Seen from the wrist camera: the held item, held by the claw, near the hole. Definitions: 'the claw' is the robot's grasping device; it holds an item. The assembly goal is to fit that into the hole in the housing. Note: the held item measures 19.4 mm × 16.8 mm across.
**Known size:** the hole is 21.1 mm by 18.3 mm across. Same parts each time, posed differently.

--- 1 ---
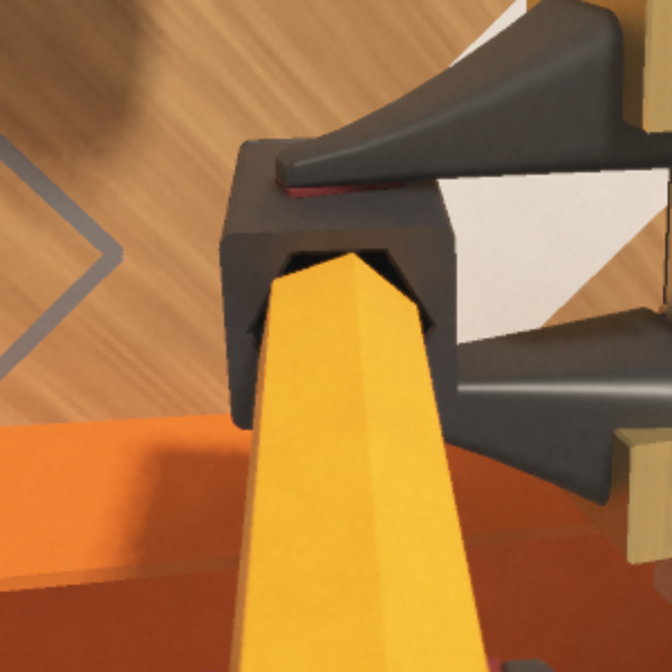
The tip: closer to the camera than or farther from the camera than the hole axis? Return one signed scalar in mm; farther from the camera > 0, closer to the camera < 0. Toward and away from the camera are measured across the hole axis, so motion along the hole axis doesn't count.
0.2
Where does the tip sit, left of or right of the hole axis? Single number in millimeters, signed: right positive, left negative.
-0.5
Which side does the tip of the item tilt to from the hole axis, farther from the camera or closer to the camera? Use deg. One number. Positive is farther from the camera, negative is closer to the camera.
0
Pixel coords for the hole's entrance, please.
(341, 330)
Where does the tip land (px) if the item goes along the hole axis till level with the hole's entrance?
(337, 332)
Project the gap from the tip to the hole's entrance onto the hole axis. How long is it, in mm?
0.1 mm

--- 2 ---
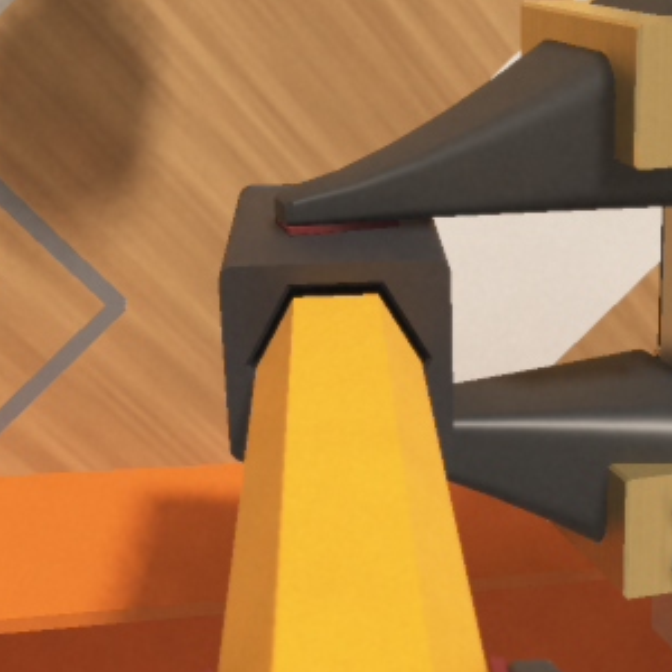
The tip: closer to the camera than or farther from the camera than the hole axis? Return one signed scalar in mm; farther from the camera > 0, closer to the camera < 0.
0.0
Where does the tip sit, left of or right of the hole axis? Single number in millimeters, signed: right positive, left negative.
0.0
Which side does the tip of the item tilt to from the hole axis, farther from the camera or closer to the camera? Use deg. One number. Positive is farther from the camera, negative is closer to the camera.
0
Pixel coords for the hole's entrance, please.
(338, 362)
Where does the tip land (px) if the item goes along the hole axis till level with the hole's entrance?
(338, 362)
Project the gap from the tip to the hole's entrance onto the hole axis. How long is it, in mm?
1.3 mm
